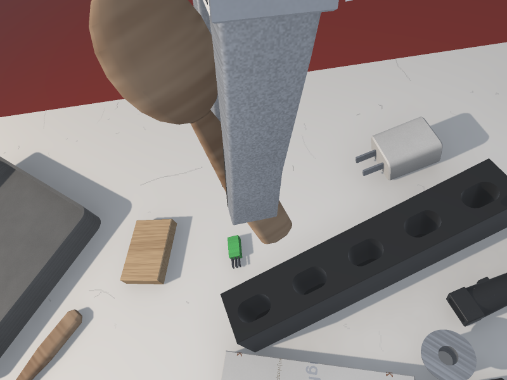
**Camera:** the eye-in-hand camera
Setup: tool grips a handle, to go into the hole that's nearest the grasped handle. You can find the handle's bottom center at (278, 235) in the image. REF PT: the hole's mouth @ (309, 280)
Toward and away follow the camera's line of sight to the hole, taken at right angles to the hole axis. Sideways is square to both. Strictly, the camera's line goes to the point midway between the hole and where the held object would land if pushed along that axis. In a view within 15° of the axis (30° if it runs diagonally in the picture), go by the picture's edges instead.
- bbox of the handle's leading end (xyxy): [269, 227, 288, 243]
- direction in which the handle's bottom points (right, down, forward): [0.36, 0.56, 0.74]
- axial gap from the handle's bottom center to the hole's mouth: 69 mm
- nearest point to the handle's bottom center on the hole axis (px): (282, 233)
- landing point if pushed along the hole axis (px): (306, 281)
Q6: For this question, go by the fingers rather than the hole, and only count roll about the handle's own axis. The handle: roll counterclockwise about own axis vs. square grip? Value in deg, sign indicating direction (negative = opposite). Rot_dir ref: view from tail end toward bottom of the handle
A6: 11
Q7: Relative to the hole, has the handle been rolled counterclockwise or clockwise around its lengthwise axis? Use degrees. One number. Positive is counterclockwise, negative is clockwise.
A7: 7
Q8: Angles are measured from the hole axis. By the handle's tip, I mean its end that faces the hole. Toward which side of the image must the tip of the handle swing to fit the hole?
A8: Left
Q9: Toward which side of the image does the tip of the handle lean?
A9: Right
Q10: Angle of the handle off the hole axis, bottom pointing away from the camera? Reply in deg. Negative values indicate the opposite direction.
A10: -7
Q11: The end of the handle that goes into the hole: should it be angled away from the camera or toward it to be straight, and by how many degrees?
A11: Away from the camera, 7°
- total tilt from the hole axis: 7 degrees
